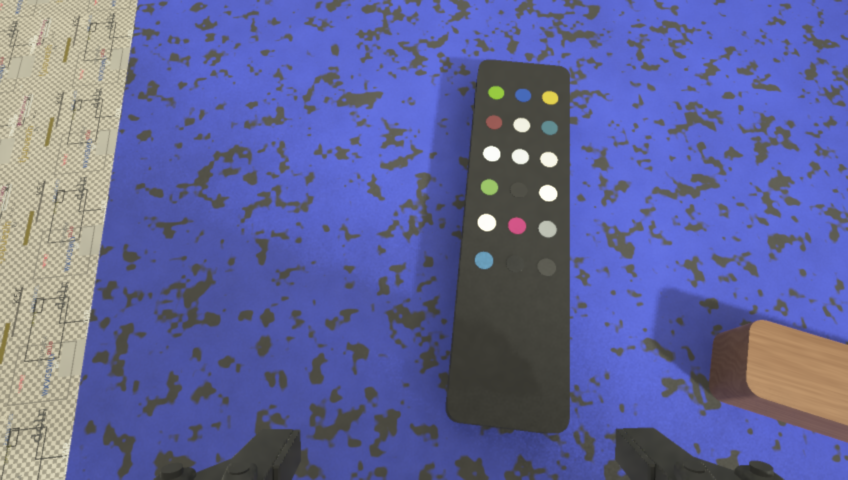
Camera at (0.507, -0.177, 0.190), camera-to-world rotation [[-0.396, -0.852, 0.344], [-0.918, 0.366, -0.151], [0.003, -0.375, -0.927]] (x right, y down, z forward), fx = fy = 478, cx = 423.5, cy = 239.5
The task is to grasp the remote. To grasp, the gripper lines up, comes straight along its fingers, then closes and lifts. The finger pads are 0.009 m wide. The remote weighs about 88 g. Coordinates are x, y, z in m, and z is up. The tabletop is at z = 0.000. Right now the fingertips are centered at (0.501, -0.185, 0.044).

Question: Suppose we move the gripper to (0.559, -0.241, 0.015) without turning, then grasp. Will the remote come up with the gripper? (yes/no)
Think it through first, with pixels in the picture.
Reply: Open fingertips: (408, 236) and (630, 235)
Their height above the table: 0.015 m
Way in: clear.
The fingers overlap it by 0.004 m from their tips.
Width at the pads: 0.042 m
Once gripped, the pads press on it about 10° from head-on.
Weight: about 88 g
Center of mass: (513, 225)
The pads can hold that.
Answer: yes
